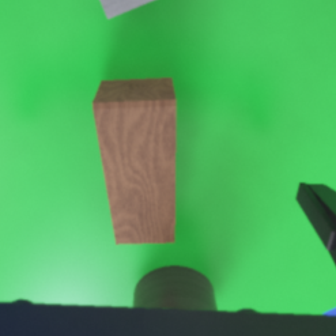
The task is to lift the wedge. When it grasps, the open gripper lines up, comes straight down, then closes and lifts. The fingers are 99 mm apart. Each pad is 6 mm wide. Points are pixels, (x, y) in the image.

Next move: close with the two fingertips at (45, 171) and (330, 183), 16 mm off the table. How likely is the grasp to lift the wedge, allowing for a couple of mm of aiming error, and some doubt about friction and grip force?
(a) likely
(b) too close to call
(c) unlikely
b
